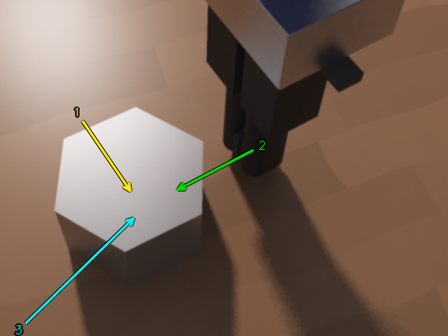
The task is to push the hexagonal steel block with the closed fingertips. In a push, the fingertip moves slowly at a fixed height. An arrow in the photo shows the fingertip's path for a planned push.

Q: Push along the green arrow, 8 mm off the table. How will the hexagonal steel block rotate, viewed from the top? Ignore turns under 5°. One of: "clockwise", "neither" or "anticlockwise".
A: neither
